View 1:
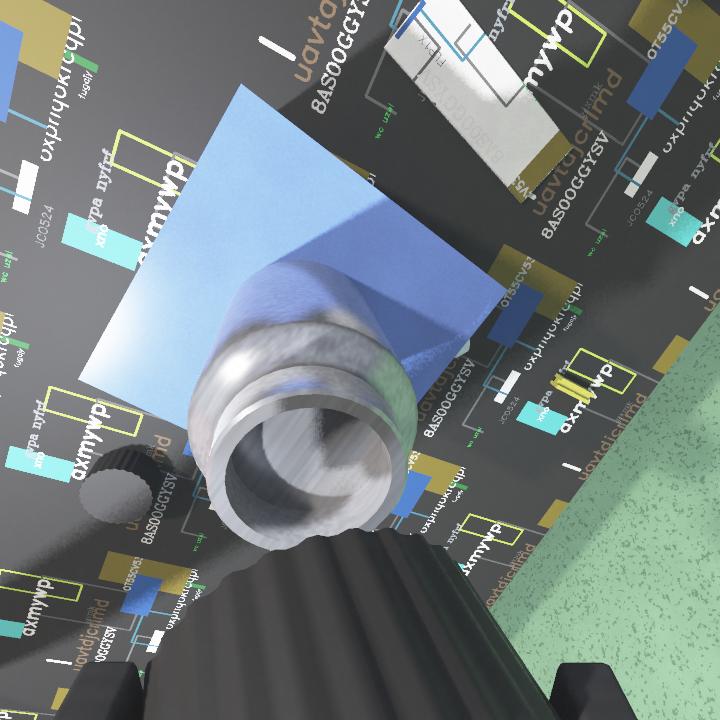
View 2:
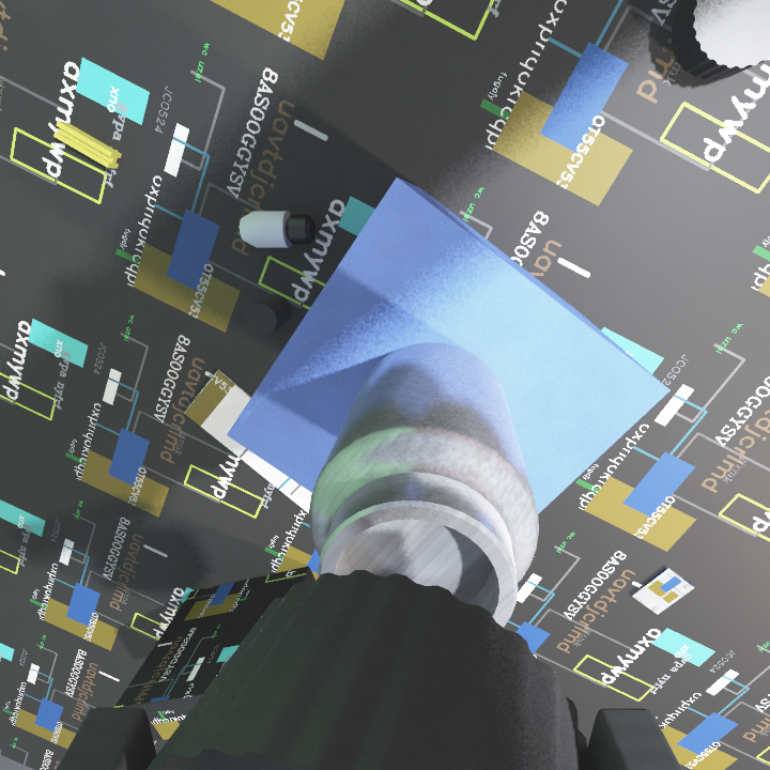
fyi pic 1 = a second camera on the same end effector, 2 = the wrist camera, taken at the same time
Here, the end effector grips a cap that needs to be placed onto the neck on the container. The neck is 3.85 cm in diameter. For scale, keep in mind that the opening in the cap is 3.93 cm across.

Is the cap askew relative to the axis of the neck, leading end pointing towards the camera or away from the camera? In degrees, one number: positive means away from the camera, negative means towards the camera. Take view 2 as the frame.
1
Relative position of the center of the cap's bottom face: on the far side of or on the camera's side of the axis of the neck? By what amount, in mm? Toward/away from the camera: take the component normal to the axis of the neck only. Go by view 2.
camera's side, 6 mm
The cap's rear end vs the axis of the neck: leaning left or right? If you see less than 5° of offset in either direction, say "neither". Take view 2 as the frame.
left
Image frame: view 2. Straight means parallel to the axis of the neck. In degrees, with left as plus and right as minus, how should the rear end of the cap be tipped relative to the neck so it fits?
-11°
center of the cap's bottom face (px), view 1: (321, 656)
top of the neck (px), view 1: (310, 480)
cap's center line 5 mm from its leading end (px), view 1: (332, 694)
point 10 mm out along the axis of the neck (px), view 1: (313, 517)
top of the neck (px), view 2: (415, 588)
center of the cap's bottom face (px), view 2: (401, 717)
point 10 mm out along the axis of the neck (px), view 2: (411, 631)
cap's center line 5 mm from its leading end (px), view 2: (389, 755)
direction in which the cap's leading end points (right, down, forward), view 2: [0.32, -0.30, 0.90]
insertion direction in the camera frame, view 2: [0.12, -0.35, 0.93]
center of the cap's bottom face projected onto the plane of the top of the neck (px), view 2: (416, 561)
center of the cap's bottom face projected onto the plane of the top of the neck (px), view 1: (311, 507)
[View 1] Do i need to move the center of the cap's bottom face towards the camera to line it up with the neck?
yes
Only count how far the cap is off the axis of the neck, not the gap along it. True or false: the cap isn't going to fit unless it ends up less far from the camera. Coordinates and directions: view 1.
True
